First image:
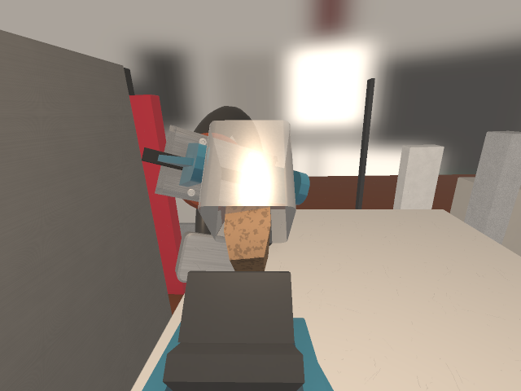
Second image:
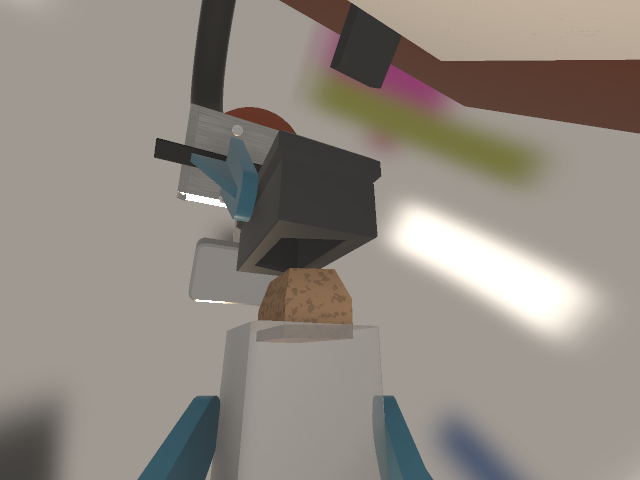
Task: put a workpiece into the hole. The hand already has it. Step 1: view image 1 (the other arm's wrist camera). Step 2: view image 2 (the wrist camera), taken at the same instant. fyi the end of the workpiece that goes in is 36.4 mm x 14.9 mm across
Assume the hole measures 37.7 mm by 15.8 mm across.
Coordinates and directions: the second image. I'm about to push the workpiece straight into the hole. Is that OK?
Not yet. Shift the workpiece 0.8 mm left. Then push it straight in.
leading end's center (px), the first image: (248, 266)
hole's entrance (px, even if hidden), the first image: (245, 285)
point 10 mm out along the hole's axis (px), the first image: (246, 255)
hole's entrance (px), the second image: (294, 257)
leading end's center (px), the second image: (296, 277)
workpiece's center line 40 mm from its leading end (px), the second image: (291, 438)
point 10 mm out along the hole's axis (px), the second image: (293, 290)
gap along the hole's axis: 6.2 mm
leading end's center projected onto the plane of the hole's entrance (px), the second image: (297, 257)
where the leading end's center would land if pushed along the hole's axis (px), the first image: (247, 285)
